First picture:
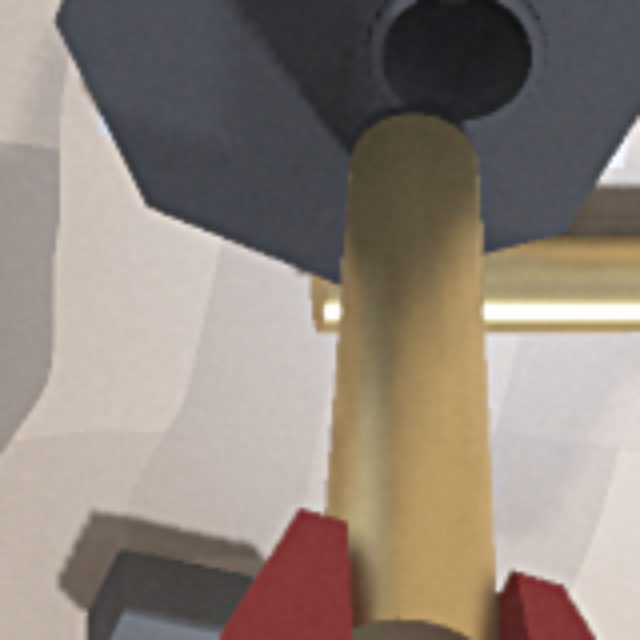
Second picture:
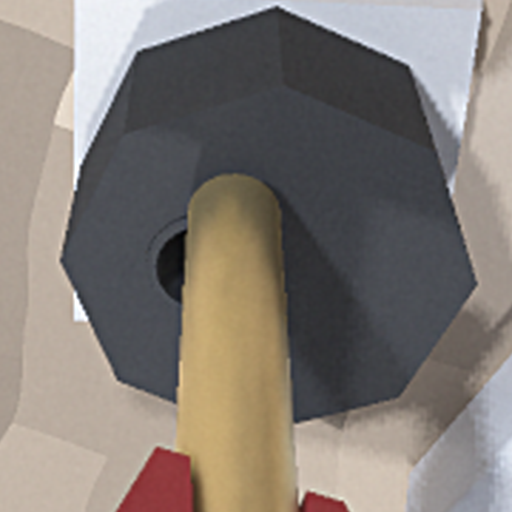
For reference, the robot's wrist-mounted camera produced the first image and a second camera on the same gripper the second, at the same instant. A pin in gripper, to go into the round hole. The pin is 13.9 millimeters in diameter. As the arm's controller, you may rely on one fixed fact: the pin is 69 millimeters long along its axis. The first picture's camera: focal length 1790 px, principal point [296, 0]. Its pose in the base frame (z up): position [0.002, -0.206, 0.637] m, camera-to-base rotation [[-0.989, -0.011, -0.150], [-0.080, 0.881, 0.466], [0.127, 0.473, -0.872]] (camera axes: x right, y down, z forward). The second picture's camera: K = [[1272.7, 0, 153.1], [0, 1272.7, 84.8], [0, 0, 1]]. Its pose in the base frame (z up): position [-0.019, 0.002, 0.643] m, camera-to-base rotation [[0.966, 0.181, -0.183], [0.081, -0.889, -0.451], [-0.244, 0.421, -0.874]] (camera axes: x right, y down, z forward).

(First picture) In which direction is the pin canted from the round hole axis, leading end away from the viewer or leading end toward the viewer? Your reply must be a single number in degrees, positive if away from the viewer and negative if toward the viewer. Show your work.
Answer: If it were straight, the pin would be seen about 33° from end-on
It's seen about 33° from end-on
Its tail end leans 33 - 33 = 0°
So: 0
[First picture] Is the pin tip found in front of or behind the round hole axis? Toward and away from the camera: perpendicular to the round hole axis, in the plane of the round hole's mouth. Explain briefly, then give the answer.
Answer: The first picture: leading end at [414, 169], round hole at [456, 57]
The second picture: leading end at [233, 213], round hole at [205, 268]
Let g be the gap along the axis, d the offset away from the first picture's camera, and s the offset to the right in the first picture
s ≈ -4.6 mm
In the first picture it looks 11.9 mm out along the axis: 0.5 g + 0.87 d + 0.02 s = 11.9
In the second picture it looks -8.4 mm out along the axis: 0.56 g - 0.83 d + 0.04 s = -8.4
Solving: g = 3.1 mm, d = 12.0 mm
So: Behind
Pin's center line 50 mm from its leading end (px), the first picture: [409, 501]
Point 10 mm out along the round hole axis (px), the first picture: [457, 106]
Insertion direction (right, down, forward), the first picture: [0.07, -0.47, 0.88]
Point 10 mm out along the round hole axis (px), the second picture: [204, 306]
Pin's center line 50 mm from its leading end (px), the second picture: [235, 440]
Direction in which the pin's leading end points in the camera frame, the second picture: [0.05, -0.44, 0.90]
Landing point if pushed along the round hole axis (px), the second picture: [233, 203]
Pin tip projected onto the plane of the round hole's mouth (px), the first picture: [414, 153]
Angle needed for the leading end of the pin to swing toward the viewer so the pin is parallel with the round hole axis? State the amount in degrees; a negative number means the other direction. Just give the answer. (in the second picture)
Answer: 0
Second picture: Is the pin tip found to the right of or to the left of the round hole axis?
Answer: Right
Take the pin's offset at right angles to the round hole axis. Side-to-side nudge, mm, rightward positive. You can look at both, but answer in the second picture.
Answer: -4.2 mm
